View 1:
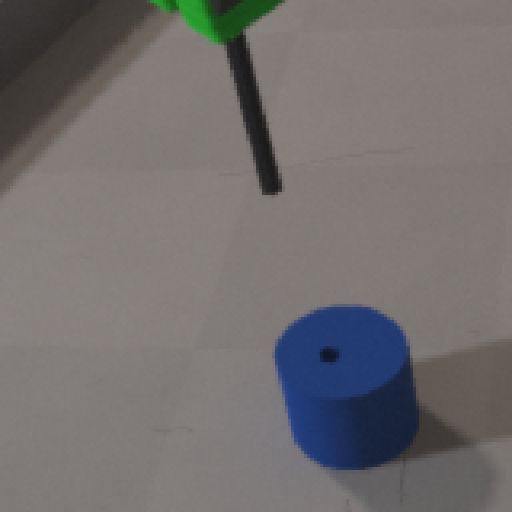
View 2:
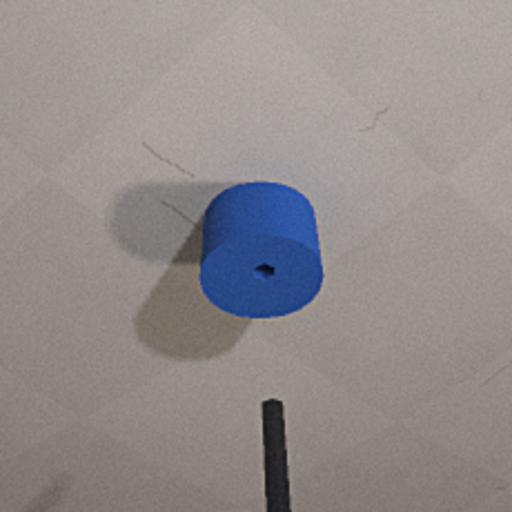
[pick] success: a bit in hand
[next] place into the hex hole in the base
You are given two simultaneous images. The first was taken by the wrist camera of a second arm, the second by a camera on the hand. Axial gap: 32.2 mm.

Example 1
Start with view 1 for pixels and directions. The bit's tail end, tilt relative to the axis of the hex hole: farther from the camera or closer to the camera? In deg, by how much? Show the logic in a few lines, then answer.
If it were straight, the bit would be seen about 54° from end-on
It's seen about 53° from end-on
Its tail end leans 54 - 53 = 1° closer to the camera, so its tip points farther from the camera
=> Closer, 1 degree

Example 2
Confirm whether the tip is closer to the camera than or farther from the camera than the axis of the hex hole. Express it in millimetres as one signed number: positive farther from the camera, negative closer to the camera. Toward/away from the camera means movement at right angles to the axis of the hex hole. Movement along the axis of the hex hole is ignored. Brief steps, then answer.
View 1: tip at (272, 190), hex hole at (330, 354)
View 2: tip at (272, 404), hex hole at (264, 271)
Let g be the gap along the axis, d the offset away from view 1's camera, and s the offset to the right in view 1
s ≈ -3.3 mm
In view 1 it looks 22.6 mm out along the axis: 0.73 g + 0.68 d + 0.01 s = 22.6
In view 2 it looks 0.3 mm across the axis (right is positive): 0.86 d - 0.52 s = 0.3
Solving: g = 32.5 mm, d = -1.6 mm
=> -1.6

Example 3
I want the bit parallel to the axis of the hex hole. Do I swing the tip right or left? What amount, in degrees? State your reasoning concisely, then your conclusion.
Tip at (272, 190)
20 mm back along its center line: (241, 64)
If it were straight, that would be at (246, 61)
The difference has a component of 6.1 px left
At about 8.07 px/mm, that's 6.1 / 8.07 = 0.8 mm
Its tail end leans asin(0.8 / 20) = 2° that way, so its tip points right
=> Left, 2 degrees

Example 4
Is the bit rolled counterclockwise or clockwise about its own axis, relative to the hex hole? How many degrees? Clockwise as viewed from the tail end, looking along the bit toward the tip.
Hard to tell from this view: probably between 6 degrees clockwise and 28 degrees counterclockwise. I'd look again from closer, or from another side.
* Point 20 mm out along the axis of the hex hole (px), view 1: (309, 248)
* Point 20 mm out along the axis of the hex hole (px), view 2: (267, 358)
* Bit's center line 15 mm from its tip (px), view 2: (277, 493)
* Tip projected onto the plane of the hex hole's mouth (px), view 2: (265, 254)
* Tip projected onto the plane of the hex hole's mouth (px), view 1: (309, 366)

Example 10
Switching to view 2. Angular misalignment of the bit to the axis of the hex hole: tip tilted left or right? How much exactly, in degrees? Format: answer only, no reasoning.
Left, 1 degree
